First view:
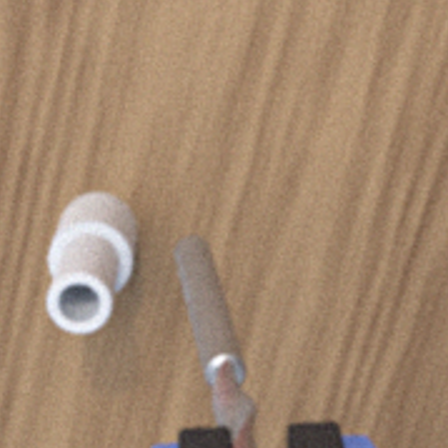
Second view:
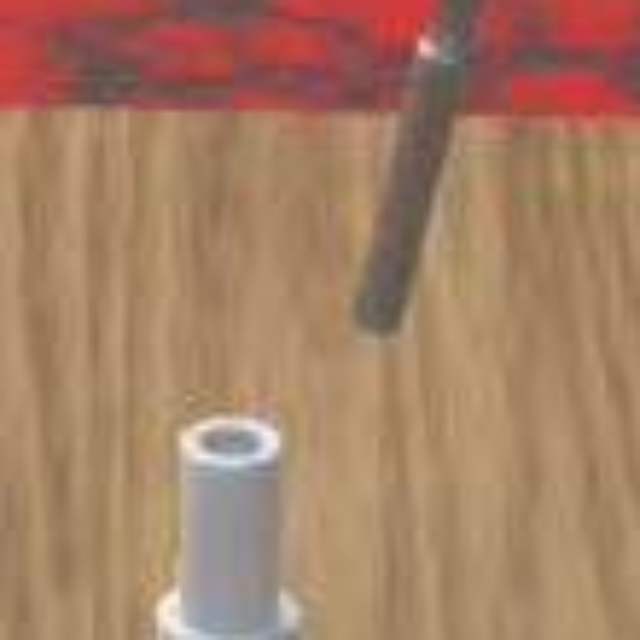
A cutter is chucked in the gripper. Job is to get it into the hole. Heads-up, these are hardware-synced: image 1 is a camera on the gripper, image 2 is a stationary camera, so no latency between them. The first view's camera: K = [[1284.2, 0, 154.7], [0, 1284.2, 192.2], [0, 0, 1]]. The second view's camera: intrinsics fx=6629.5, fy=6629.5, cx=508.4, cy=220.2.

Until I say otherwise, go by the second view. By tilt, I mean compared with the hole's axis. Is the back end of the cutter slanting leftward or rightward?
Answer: It slants rightward.
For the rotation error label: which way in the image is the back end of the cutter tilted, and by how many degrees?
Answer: Right, 10°
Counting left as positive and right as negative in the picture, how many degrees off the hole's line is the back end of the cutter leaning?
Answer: -10°
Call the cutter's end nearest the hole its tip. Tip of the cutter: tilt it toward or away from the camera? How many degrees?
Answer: Toward, 7°
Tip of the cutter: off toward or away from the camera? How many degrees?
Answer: Away, 7°
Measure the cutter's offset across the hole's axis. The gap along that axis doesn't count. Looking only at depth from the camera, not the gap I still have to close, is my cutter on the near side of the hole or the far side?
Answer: It's on the far side.
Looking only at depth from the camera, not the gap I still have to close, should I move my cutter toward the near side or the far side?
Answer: Toward the near side.
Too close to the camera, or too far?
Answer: Too far.
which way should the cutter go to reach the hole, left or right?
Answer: left
